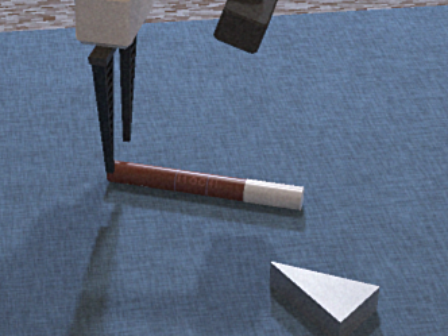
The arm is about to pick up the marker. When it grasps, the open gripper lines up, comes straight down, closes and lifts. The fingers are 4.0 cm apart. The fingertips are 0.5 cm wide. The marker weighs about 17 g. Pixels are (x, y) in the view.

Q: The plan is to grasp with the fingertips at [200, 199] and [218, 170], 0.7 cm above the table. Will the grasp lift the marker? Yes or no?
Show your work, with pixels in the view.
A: Way in: clear.
The fingers overlap it by 0.9 cm from their tips.
Width at the pads: 1.6 cm
Once gripped, the pads press on it about 5° from head-on.
Weight: about 17 g
Center of mass: [204, 184], 0.3 cm horizontally from the middle of where it's gripped
The pads can hold that.
Answer: Yes
